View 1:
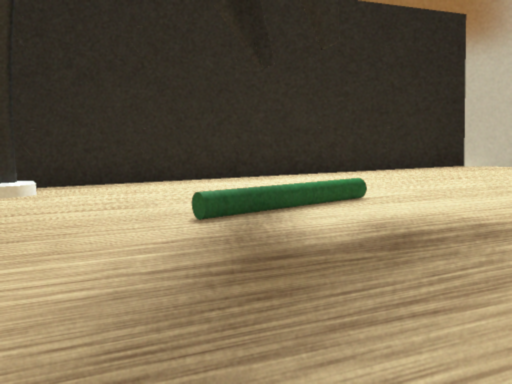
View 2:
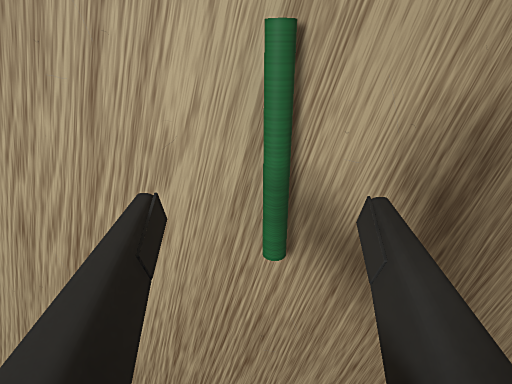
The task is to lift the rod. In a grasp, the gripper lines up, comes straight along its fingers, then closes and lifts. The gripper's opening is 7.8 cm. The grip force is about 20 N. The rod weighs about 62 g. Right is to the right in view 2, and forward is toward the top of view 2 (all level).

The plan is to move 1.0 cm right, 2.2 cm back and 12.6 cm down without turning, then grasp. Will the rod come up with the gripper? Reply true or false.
true

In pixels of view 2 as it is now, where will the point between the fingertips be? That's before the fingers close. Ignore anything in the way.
(275, 157)

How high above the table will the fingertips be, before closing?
1.1 cm

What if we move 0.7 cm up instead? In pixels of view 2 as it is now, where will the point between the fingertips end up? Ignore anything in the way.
(261, 216)

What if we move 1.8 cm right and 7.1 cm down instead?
(292, 151)

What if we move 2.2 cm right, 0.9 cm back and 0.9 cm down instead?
(312, 216)

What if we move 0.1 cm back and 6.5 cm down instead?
(262, 157)

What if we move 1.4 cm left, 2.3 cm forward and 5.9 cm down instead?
(236, 116)

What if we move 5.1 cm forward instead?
(262, 67)

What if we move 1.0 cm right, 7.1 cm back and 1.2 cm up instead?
(283, 358)

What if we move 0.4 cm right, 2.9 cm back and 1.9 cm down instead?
(268, 242)
